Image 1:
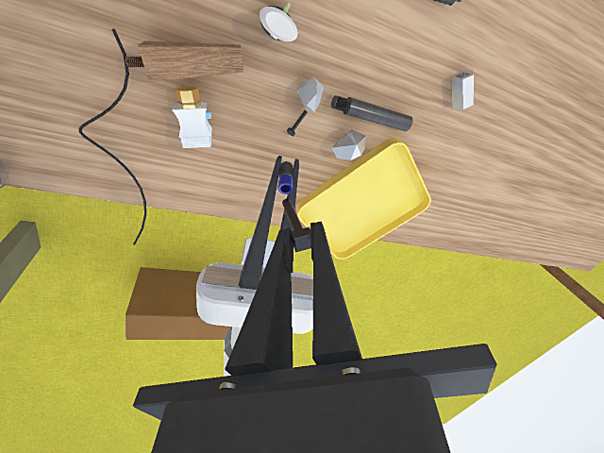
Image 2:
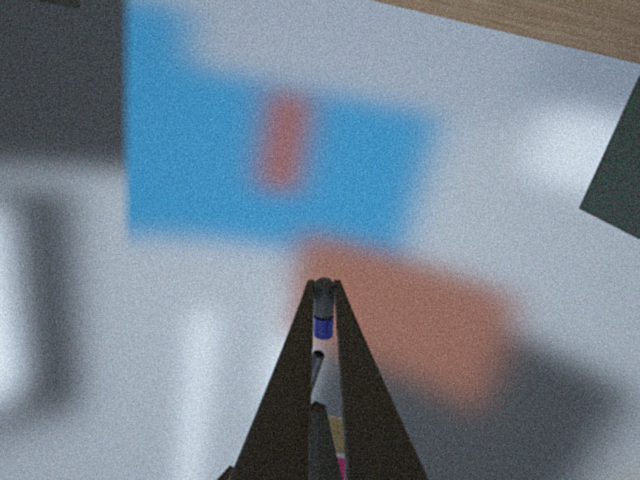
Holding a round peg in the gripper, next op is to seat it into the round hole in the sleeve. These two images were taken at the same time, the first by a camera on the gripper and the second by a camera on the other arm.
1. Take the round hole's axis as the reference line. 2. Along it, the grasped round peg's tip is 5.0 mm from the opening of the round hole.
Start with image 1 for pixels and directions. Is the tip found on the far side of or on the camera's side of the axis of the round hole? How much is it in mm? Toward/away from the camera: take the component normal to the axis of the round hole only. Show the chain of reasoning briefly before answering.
Image 1: tip at (286, 201), round hole at (285, 188)
Image 2: tip at (319, 353), round hole at (323, 335)
Let g be the gap along the axis, d the offset away from image 1's camera, and s the offset to the right in image 1
s ≈ 1.0 mm
In image 1 it looks 7.0 mm out along the axis: 0.58 g + 0.81 d = 7.0
In image 2 it looks 6.8 mm out along the axis: 0.87 g + 0.49 d - 0.05 s = 6.8
Solving: g = 5.0 mm, d = 5.0 mm
So: 5.0 mm to the far side
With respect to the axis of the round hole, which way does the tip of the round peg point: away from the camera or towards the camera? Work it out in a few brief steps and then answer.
Tip at (286, 201)
30 mm back along its center line: (300, 235)
If it were straight, that would be at (283, 240)
The difference has a component of 4.1 px towards the camera
At about 1.47 px/mm, that's 4.1 / 1.47 = 2.8 mm
Its rear end leans asin(2.8 / 30) = 5° that way, so its tip points away from the camera
So: Away
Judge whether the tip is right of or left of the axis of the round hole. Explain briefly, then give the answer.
Tip at (286, 201), round hole at (285, 188)
Gap along the axis ≈ 5.0 mm
Pushed straight in, it lands at (286, 196)
Its miss has a component of 1.8 px right
Scale that way ≈ 1.79 px/mm
Offset = 1.8 / 1.79 = 1.0 mm
So: Right
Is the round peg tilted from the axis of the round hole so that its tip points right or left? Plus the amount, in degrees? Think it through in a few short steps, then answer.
Tip at (286, 201)
30 mm back along its center line: (300, 235)
If it were straight, that would be at (283, 240)
The difference has a component of 16.4 px right
At about 2.1 px/mm, that's 16.4 / 2.1 = 7.8 mm
Its rear end leans asin(7.8 / 30) = 15° that way, so its tip points left
So: 15 degrees left
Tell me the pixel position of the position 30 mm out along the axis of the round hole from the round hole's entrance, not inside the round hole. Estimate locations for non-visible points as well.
(282, 225)
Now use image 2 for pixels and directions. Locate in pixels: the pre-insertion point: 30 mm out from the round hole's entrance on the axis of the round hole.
(322, 399)
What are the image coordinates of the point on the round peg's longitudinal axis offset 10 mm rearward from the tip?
(312, 372)
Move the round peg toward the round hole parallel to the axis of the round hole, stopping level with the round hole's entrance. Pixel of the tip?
(319, 341)
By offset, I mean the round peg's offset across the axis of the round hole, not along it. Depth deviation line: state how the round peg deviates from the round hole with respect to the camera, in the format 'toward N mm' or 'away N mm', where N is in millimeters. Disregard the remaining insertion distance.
toward 4.9 mm
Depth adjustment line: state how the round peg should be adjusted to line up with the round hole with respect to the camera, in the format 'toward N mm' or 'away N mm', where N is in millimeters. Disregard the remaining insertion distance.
away 4.9 mm
